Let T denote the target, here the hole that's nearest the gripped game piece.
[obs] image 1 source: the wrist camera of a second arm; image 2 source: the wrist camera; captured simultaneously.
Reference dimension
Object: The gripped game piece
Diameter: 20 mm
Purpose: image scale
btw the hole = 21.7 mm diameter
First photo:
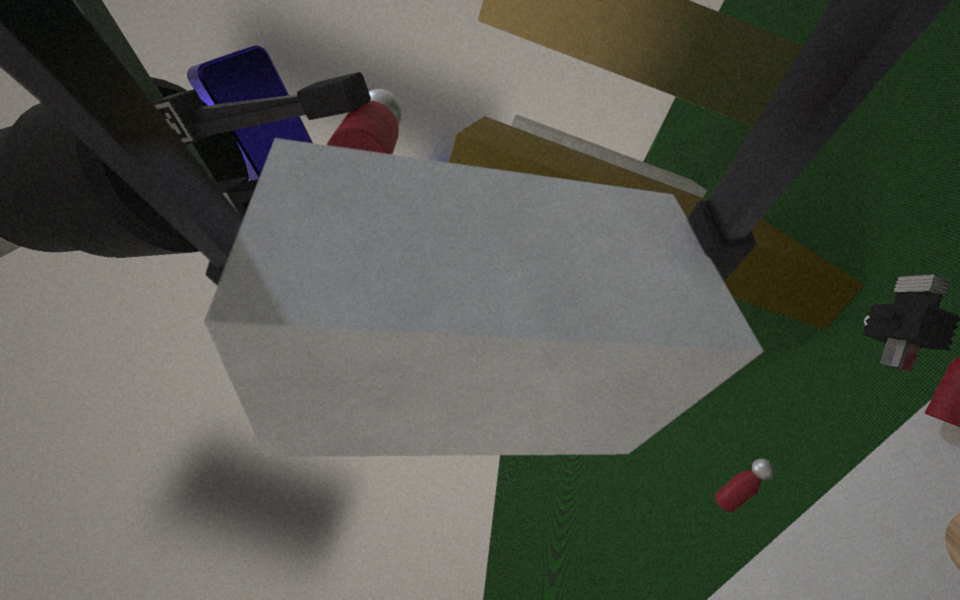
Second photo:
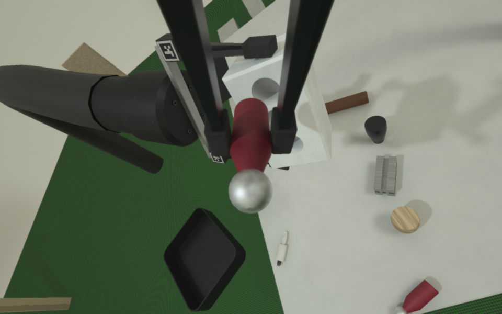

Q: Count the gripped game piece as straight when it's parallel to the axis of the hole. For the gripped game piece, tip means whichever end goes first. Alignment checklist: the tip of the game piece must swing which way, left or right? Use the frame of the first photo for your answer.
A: right
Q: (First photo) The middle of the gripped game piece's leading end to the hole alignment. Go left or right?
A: right
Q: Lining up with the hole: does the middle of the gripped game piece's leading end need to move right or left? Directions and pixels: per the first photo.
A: right
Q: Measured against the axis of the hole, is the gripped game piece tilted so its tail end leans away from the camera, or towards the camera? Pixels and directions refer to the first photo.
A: away
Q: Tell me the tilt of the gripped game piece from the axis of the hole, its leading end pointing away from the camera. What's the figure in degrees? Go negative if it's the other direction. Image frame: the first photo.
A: -12
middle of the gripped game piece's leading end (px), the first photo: (356, 160)
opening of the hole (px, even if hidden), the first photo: (367, 236)
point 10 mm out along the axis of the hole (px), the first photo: (370, 212)
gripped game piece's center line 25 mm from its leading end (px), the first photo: (368, 135)
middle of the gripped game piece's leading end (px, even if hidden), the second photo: (251, 112)
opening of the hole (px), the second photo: (266, 92)
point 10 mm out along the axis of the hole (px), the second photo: (263, 99)
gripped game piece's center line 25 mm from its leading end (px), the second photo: (251, 139)
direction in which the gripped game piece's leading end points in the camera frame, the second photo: [0.00, -0.69, 0.72]
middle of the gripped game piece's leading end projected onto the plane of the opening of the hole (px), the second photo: (263, 84)
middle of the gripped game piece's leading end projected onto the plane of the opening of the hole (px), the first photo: (344, 235)
